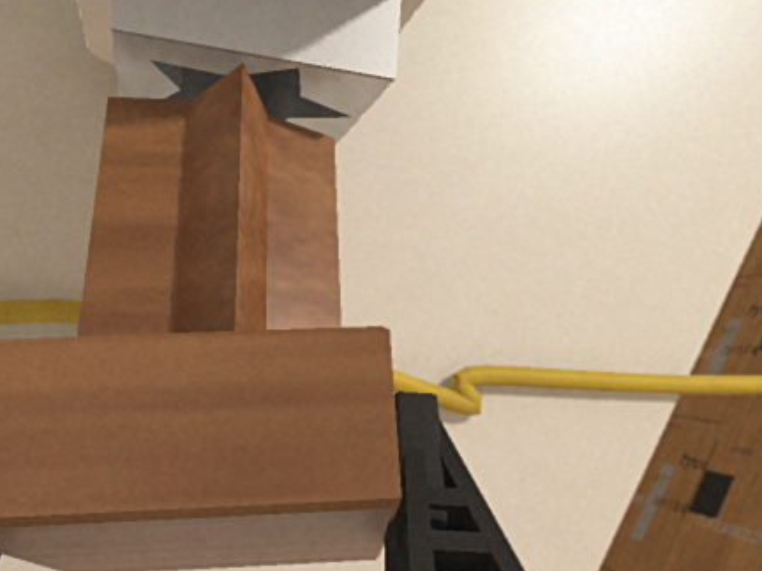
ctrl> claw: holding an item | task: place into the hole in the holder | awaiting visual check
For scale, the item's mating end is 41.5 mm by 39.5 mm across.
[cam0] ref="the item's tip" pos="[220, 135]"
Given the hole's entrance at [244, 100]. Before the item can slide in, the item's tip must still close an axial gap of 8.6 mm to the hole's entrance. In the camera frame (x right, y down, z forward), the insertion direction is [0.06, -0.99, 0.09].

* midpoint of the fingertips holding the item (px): [216, 425]
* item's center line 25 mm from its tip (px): [215, 248]
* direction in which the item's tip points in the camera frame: [-0.05, -0.90, 0.43]
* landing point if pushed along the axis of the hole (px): [224, 92]

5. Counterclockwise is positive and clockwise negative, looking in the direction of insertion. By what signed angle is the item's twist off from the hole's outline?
+14.5°

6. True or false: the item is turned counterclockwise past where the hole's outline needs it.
True

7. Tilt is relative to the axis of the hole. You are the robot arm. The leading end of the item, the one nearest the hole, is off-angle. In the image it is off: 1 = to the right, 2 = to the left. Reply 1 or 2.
2

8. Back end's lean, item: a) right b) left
a

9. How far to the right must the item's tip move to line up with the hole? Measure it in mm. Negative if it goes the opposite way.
4.0

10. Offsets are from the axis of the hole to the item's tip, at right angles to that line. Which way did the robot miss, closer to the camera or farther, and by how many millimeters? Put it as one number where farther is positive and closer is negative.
-3.0 mm

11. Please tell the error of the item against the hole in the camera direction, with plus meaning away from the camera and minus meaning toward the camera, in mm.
-3.0 mm

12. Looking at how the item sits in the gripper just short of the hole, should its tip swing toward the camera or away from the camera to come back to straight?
Its tip should swing 21.5° toward the camera.
